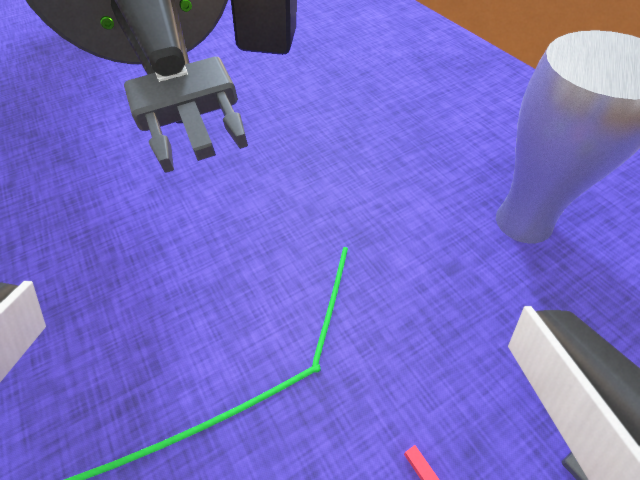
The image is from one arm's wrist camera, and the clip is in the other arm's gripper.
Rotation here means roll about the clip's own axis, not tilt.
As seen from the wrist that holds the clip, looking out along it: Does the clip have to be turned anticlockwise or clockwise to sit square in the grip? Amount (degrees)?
anticlockwise, 1 deg

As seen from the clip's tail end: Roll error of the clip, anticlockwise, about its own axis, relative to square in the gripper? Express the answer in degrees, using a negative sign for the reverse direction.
-1

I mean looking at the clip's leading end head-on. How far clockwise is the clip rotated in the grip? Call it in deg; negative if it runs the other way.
-1

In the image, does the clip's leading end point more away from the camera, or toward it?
toward
